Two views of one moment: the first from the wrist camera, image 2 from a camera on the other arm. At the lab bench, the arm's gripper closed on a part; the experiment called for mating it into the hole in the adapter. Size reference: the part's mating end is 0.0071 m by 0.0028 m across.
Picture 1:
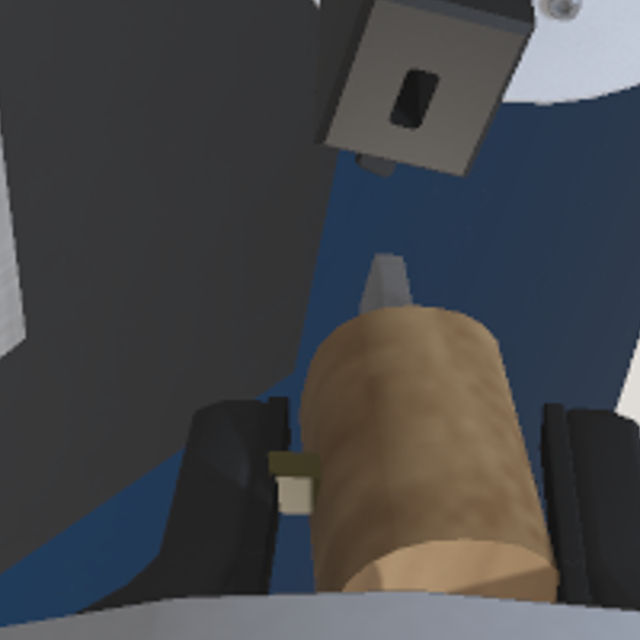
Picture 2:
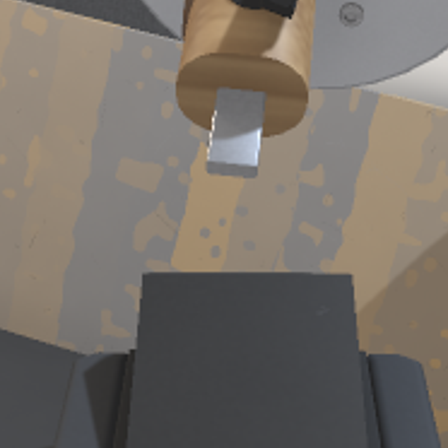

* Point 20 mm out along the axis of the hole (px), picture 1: (419, 220)

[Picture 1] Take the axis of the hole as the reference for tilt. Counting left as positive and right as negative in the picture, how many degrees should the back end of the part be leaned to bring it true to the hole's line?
6°

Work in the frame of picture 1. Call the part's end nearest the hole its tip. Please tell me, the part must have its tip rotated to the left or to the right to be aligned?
To the right.
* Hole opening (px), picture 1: (413, 99)

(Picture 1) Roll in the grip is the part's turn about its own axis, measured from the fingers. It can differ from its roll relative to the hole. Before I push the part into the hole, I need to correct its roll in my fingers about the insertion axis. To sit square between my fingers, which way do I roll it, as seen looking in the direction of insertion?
Counterclockwise

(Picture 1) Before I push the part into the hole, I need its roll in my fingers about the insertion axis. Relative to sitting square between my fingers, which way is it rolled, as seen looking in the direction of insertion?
Clockwise
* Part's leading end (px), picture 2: (231, 170)
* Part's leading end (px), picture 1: (380, 281)
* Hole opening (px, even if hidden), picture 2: (236, 321)
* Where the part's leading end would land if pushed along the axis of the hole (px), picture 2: (228, 340)

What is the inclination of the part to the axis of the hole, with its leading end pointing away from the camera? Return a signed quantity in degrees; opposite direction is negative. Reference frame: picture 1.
3

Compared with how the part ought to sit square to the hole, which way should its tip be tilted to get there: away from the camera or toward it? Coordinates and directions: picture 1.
Toward it
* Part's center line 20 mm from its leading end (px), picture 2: (245, 68)
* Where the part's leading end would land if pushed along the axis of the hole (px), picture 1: (378, 98)
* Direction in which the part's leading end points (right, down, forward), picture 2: [-0.10, 0.79, -0.60]
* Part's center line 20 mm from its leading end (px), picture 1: (408, 439)
